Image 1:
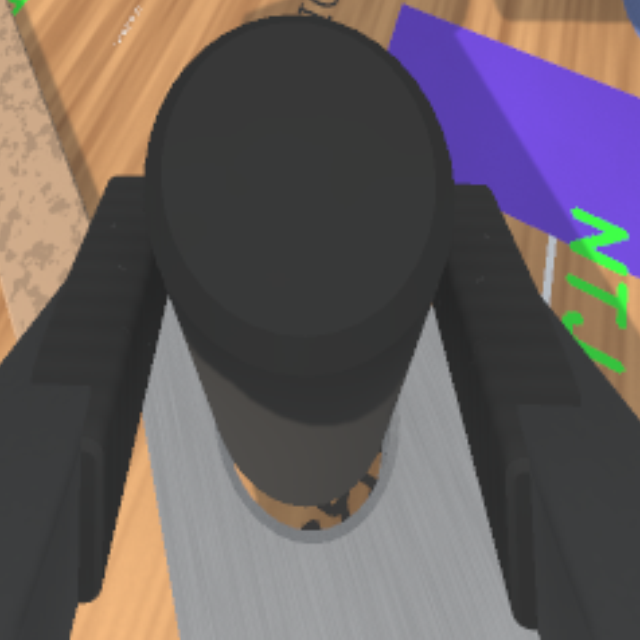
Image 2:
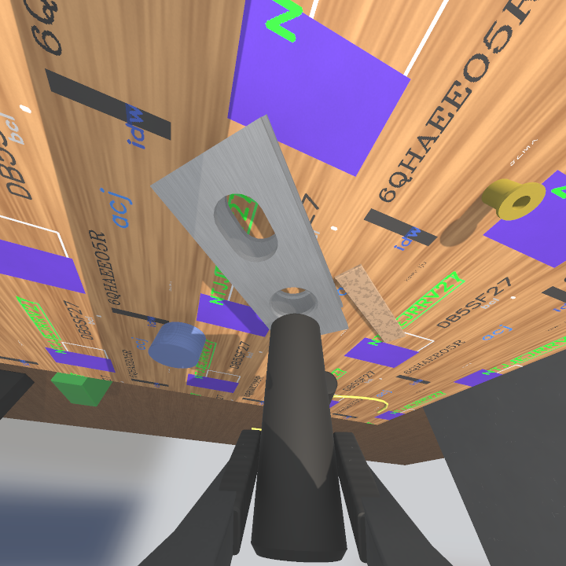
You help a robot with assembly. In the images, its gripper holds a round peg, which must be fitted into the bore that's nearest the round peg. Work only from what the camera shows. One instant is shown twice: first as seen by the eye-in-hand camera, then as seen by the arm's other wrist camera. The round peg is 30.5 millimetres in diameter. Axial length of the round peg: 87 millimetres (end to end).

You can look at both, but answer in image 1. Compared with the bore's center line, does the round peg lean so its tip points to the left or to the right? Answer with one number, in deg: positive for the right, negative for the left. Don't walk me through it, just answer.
0
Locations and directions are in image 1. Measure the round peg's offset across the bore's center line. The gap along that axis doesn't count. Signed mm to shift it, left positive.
-1.0 mm
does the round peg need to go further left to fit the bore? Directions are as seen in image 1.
no
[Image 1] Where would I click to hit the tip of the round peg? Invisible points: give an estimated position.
[299, 369]
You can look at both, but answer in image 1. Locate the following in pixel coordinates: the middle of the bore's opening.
[305, 397]
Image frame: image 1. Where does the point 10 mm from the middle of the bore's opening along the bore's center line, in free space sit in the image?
[306, 385]
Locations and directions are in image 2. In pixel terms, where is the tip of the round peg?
[295, 327]
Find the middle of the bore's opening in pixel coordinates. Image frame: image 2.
[293, 305]
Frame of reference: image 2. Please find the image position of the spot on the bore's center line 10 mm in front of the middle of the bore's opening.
[293, 316]
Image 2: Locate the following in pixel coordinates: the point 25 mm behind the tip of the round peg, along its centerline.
[295, 365]
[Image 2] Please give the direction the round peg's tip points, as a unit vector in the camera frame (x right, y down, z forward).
[0.03, -0.66, 0.75]
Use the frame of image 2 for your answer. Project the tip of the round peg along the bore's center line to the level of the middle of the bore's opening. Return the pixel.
[294, 305]
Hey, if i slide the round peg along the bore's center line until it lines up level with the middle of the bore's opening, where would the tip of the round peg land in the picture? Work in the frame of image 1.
[300, 393]
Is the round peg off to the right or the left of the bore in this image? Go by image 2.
The right
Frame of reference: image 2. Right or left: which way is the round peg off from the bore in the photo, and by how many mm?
Right, 1.0 mm
